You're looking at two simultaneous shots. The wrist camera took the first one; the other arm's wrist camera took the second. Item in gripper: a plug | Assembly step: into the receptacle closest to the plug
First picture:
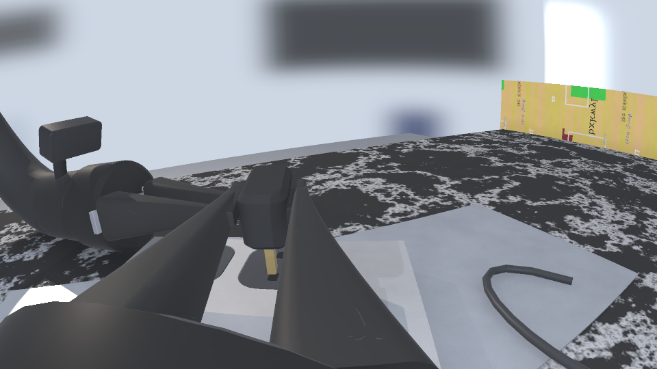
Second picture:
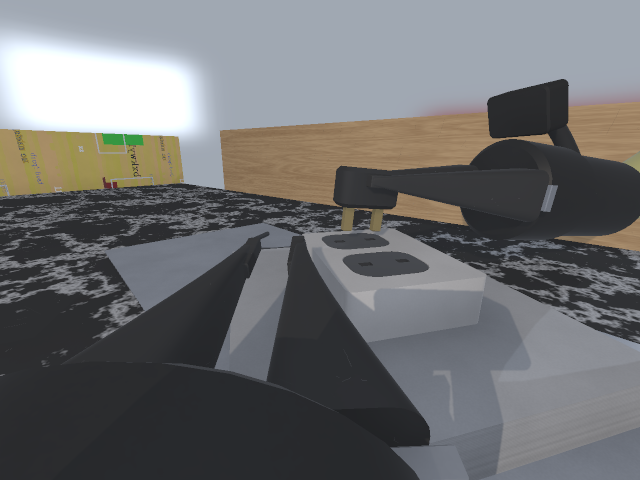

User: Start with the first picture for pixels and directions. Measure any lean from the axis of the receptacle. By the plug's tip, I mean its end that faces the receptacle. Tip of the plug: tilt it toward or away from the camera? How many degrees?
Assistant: Toward, 5°
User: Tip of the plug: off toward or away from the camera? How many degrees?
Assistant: Away, 5°
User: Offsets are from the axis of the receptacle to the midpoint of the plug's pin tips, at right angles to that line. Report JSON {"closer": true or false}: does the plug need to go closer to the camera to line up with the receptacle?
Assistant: {"closer": false}
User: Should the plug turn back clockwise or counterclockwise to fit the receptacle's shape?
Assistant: clockwise
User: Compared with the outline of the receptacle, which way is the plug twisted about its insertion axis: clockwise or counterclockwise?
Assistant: It's twisted counterclockwise.
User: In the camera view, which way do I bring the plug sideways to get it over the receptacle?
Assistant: To the right
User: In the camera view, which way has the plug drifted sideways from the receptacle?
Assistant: To the left
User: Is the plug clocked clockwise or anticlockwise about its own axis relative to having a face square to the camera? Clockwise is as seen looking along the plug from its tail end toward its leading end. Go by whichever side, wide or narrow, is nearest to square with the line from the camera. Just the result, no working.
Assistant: clockwise
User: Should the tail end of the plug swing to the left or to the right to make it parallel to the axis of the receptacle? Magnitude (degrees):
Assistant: 1 degree right
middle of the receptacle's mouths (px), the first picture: (277, 265)
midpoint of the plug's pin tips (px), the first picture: (275, 257)
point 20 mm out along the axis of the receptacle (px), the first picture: (274, 229)
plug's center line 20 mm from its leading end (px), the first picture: (270, 221)
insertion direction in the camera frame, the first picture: [0.03, 0.96, 0.28]
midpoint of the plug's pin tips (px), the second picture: (360, 230)
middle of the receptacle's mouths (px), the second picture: (355, 240)
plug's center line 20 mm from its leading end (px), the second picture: (364, 201)
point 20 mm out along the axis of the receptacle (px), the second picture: (356, 211)
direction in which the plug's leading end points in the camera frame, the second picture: [-0.10, 0.96, 0.26]
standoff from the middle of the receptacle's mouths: 6.6 mm
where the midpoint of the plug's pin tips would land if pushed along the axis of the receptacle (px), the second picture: (360, 239)
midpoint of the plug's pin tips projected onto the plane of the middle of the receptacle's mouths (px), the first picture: (276, 269)
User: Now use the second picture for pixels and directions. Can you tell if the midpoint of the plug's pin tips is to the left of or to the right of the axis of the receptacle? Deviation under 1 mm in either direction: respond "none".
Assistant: right
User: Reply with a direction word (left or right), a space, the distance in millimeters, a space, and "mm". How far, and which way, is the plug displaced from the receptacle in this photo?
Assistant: right 3.6 mm
